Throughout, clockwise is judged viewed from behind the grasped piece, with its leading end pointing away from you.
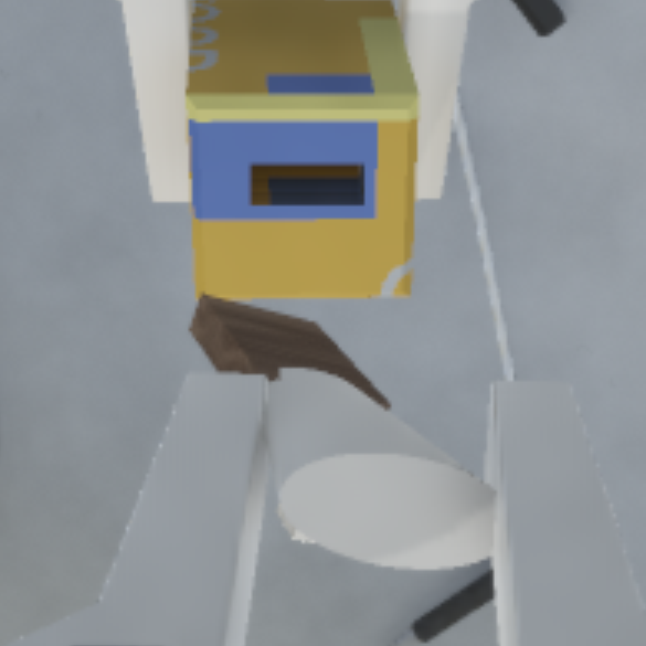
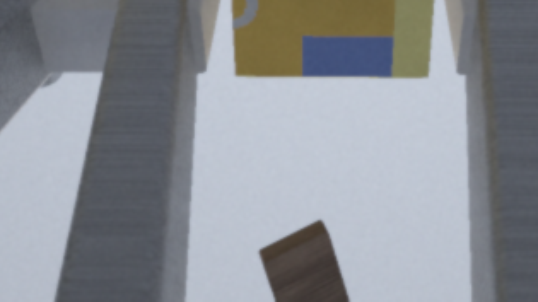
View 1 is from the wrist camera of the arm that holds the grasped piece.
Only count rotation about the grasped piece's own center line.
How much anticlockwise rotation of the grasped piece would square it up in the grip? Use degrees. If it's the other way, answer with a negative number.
+19
